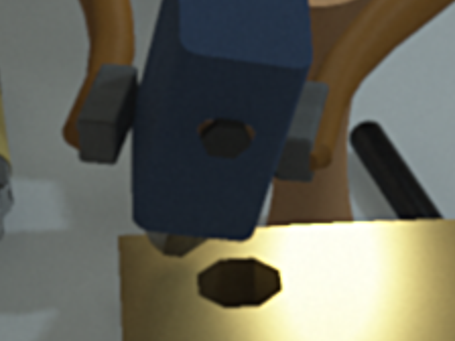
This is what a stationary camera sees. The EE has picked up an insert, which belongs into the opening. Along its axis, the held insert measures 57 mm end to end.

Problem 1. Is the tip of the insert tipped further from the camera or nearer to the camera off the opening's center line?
Further
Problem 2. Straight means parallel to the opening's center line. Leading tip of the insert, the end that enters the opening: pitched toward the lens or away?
Away
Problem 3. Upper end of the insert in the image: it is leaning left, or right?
right
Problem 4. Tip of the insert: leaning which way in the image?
Left
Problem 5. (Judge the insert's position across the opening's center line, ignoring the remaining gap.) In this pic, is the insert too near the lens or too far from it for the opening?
Too far
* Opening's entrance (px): (240, 282)
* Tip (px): (172, 240)
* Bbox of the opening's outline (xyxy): [196, 257, 283, 308]
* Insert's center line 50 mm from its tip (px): (235, 28)
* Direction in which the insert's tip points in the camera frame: [-0.29, 0.62, 0.73]
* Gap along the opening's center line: 0.3 cm
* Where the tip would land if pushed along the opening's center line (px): (173, 256)
